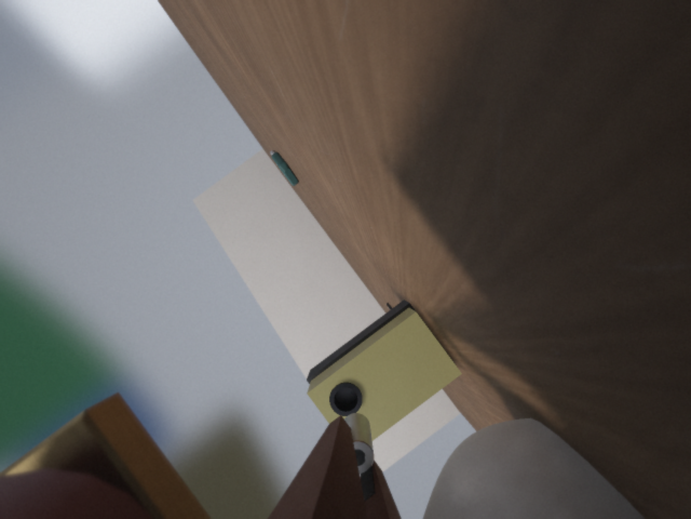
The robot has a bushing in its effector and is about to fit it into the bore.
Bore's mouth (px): [345, 399]
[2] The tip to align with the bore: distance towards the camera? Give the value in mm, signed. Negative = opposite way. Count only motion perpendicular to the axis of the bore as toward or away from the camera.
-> 0
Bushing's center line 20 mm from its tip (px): [357, 450]
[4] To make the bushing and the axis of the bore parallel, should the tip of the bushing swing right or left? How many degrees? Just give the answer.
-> 0 deg
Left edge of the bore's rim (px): [333, 400]
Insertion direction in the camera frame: [-0.01, 0.01, 1.00]
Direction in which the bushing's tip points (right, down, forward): [0.00, 0.01, 1.00]
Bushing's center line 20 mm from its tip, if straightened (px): [357, 450]
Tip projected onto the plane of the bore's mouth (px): [354, 400]
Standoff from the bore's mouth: 31 mm
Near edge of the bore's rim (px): [345, 387]
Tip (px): [356, 427]
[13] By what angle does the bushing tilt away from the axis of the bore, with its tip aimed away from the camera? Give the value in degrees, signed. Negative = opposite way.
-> 0
